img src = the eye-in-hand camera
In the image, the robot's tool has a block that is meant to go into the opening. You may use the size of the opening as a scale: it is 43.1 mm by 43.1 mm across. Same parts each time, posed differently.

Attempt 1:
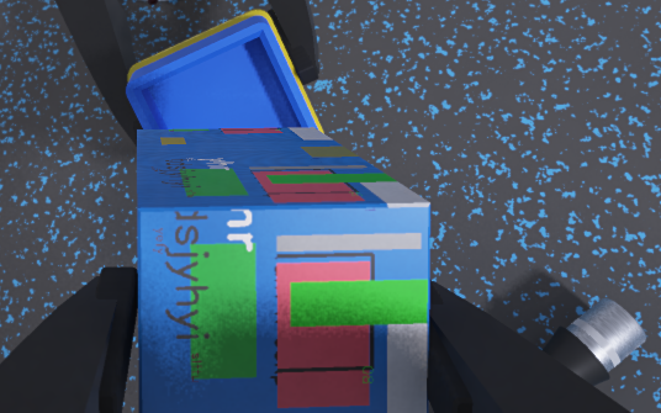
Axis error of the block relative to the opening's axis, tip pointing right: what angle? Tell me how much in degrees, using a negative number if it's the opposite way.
-6.1
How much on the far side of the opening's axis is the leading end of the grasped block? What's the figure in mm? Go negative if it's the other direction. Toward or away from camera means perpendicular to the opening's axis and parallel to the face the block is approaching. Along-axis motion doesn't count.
+1.3
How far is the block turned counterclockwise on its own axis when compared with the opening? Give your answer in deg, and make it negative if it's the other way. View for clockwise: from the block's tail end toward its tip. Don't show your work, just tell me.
-25.3
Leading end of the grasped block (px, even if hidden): [225, 215]
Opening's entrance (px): [227, 123]

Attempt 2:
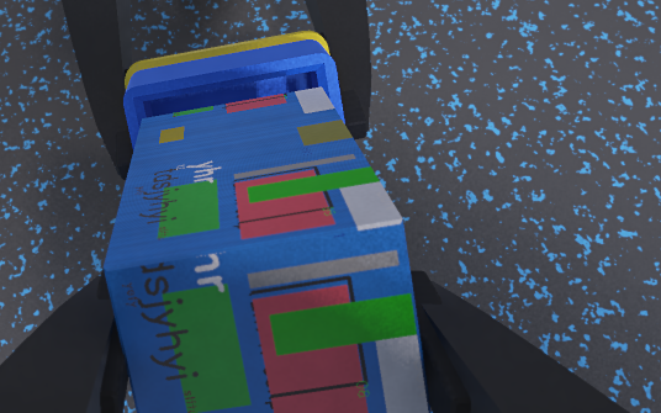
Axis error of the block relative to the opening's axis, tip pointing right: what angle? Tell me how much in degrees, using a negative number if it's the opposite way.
+0.2
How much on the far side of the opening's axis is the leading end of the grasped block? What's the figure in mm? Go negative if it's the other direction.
-0.5
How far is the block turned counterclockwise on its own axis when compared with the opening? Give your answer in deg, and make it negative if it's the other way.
0.0
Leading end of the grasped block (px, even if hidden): [246, 186]
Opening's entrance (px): [244, 170]
